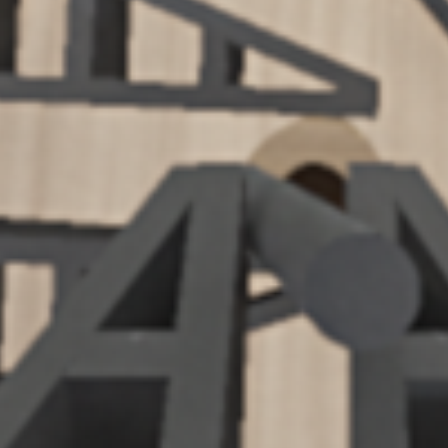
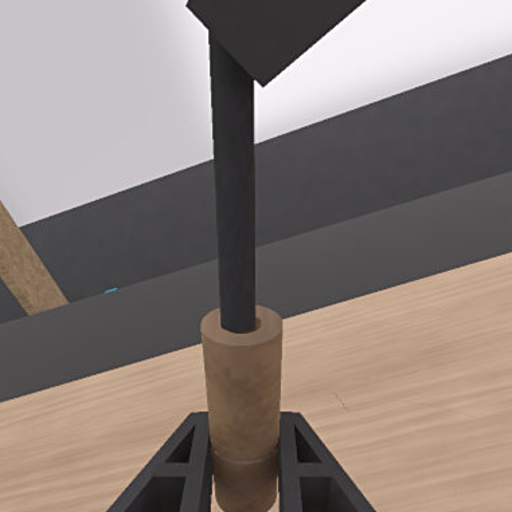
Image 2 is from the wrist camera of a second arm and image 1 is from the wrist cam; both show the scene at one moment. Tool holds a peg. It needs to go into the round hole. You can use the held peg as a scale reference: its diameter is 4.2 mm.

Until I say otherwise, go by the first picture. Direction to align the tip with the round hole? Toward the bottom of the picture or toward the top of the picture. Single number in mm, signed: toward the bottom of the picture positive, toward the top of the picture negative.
+0.5

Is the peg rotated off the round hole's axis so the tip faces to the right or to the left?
left

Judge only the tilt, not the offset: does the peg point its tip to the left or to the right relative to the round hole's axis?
left

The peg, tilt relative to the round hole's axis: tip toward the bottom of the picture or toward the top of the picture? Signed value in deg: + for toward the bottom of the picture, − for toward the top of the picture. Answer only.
-0.3

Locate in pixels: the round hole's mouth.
[314, 198]

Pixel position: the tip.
[243, 193]

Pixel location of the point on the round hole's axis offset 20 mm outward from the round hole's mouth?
[308, 221]

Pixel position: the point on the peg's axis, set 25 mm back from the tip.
[282, 226]

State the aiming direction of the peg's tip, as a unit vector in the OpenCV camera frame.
[-0.10, 0.03, 0.99]

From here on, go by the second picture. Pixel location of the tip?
[238, 325]

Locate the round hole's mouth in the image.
[242, 323]

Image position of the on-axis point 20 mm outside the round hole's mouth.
[237, 161]

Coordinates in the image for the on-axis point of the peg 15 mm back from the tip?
[235, 192]

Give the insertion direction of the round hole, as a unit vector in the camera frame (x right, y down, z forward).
[0.00, 0.81, 0.59]

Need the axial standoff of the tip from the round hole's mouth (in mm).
2.6 mm

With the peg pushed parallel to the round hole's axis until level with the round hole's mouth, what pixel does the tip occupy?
[238, 343]

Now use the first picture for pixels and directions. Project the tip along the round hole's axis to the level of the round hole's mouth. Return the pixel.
[245, 191]

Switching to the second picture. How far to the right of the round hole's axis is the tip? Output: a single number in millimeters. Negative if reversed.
-0.5
